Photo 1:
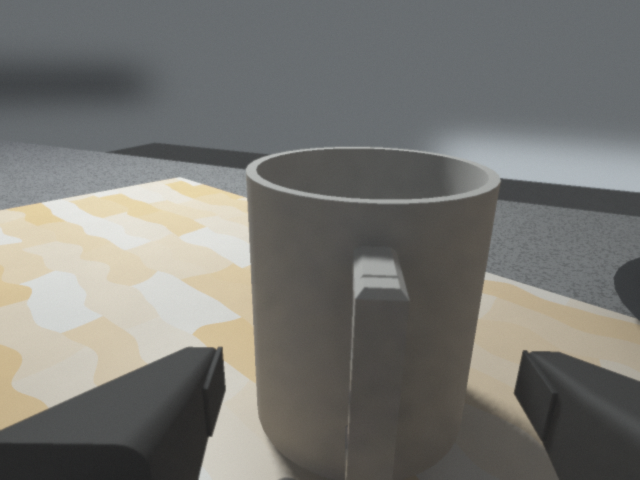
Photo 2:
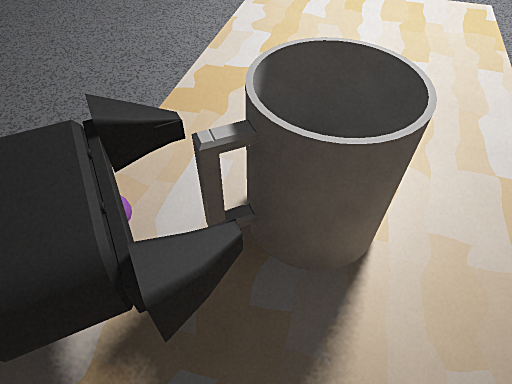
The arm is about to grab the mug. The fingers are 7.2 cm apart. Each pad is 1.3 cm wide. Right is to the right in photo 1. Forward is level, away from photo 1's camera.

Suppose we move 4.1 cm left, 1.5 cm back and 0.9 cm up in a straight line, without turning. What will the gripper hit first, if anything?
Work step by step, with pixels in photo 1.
Path of the gripper's tip: (371, 370) to (182, 377)
Height above the table: 6.7 cm to 7.6 cm
Nothing is in the way.
Answer: Nothing
